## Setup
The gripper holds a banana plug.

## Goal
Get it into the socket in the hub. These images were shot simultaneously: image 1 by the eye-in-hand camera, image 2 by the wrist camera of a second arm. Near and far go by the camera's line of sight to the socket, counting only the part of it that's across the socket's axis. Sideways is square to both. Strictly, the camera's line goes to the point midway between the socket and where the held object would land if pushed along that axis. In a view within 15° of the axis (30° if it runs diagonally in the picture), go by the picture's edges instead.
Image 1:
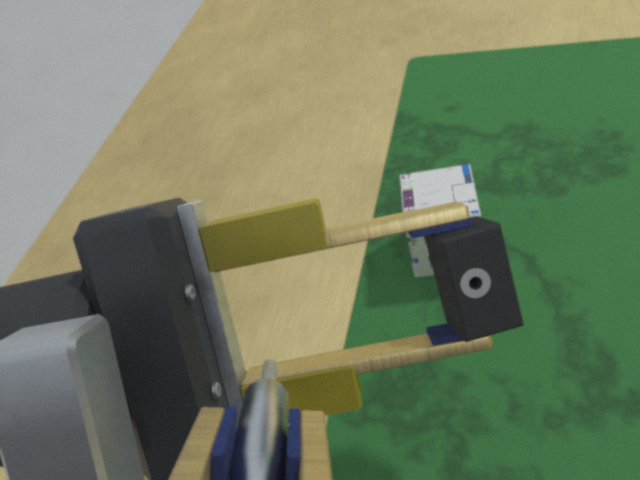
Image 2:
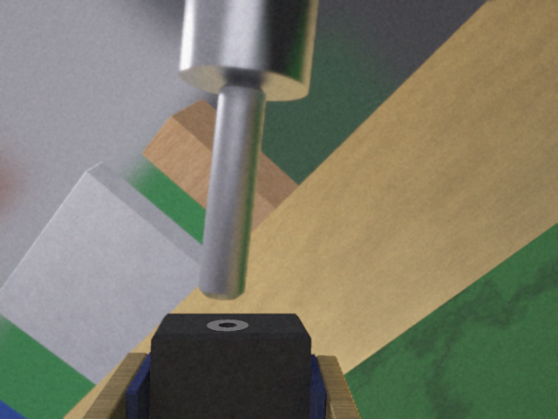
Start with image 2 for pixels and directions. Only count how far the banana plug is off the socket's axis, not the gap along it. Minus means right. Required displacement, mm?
-1 mm

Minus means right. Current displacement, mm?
1 mm

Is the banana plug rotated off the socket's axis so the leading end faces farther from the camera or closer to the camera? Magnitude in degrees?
1° farther

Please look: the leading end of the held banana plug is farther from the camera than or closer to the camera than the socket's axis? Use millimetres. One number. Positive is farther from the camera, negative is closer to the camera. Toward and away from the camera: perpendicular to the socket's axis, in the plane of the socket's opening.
-66

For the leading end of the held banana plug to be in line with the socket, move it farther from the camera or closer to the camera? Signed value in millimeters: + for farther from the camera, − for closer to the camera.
66

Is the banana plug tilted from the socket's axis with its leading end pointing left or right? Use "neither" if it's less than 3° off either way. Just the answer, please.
left

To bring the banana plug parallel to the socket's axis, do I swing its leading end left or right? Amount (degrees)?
5° right
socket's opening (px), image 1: (475, 283)
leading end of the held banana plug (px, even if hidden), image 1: (270, 364)
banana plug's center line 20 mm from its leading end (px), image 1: (265, 404)
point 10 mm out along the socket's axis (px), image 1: (487, 290)
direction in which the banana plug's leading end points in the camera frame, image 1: [-0.04, -0.23, 0.97]
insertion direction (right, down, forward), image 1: [-0.04, -0.15, 0.99]
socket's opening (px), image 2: (227, 325)
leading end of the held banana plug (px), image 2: (220, 296)
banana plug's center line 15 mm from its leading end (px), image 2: (240, 121)
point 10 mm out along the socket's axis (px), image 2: (228, 282)
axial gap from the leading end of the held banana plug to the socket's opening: 20 mm
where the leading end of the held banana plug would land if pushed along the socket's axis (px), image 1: (273, 339)
